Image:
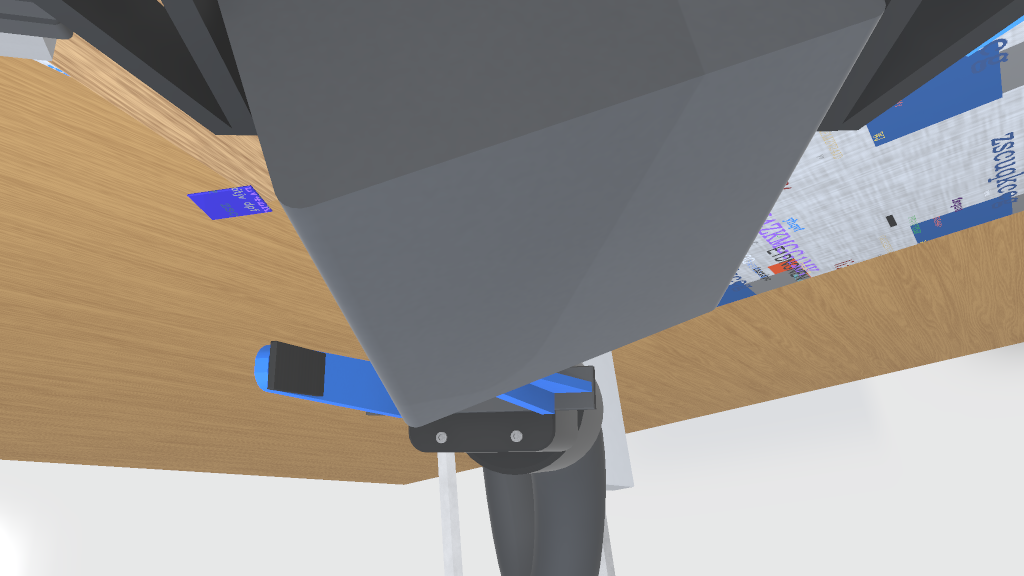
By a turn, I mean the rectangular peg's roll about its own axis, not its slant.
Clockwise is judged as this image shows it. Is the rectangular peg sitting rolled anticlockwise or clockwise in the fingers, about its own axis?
anticlockwise
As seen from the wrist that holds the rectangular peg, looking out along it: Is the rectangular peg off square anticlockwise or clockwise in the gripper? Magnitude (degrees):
22 degrees anticlockwise
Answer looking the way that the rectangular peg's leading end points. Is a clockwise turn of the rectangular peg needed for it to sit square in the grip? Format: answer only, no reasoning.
yes
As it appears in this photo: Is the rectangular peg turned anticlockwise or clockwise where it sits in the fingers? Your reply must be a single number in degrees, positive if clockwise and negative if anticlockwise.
-22
